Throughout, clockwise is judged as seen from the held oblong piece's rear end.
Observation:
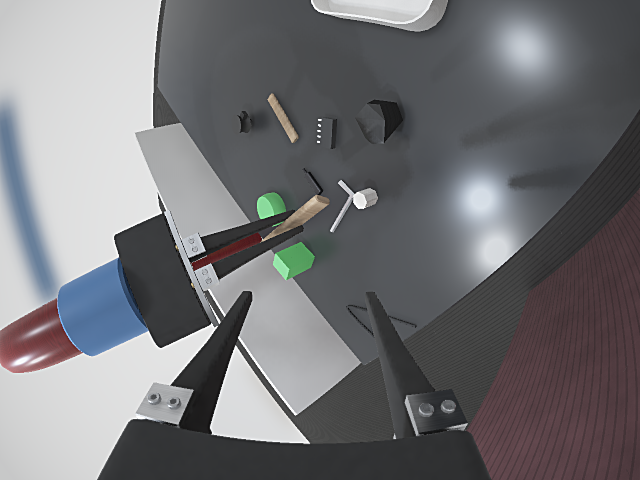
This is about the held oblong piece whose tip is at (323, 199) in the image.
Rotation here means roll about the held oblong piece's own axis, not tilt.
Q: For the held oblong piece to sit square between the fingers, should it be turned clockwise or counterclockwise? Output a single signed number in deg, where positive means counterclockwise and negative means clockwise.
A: -24

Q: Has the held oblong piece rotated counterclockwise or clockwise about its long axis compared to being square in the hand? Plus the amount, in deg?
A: Counterclockwise, 24°
